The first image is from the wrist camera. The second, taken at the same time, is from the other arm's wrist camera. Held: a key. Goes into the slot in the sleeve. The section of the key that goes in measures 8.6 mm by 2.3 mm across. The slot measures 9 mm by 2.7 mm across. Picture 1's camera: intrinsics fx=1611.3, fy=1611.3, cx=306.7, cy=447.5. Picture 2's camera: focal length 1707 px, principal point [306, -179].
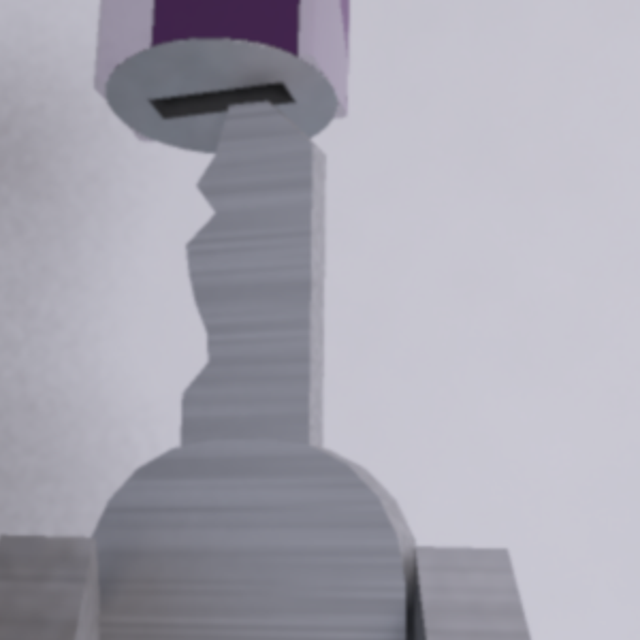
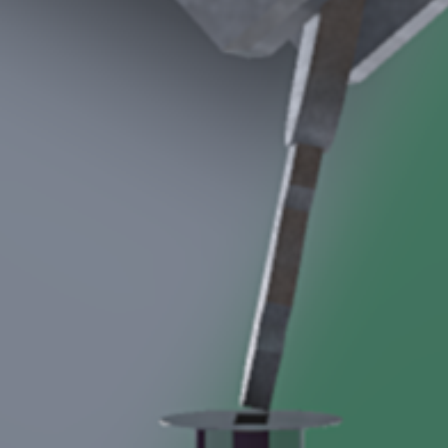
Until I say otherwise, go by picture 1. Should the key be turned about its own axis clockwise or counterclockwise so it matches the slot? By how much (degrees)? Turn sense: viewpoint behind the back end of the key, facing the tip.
Clockwise, 4°
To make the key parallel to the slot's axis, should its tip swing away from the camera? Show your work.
If it were straight, the key would be seen about 61° from end-on
It's seen about 73° from end-on
Its back end leans 73 - 61 = 12° away from the camera, so its tip points towards the camera
Answer: Yes
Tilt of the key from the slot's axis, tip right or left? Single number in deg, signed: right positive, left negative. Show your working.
Tip at [255, 108]
30 mm back along its center line: [248, 592]
If it were straight, that would be at [235, 580]
The difference has a component of 15.7 px right
At about 17.01 px/mm, that's 15.7 / 17.01 = 0.9 mm
Its back end leans asin(0.9 / 30) = 2° that way, so its tip points left
Answer: -2
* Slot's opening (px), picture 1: [221, 100]
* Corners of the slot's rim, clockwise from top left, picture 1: [147, 98], [283, 80], [296, 102], [163, 119]
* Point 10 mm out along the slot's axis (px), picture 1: [214, 247]
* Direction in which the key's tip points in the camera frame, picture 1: [0.01, -1.00, 0.09]
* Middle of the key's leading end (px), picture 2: [255, 406]
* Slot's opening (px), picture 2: [251, 419]
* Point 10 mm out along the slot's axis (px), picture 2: [252, 289]
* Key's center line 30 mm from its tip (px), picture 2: [327, 40]
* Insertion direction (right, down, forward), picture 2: [0.00, 0.97, -0.23]
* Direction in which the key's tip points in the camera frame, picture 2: [-0.20, 0.96, -0.18]
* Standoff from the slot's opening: 0.8 mm
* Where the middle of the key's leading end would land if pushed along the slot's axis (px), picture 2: [254, 416]
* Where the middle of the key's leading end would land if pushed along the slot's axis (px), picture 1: [256, 97]
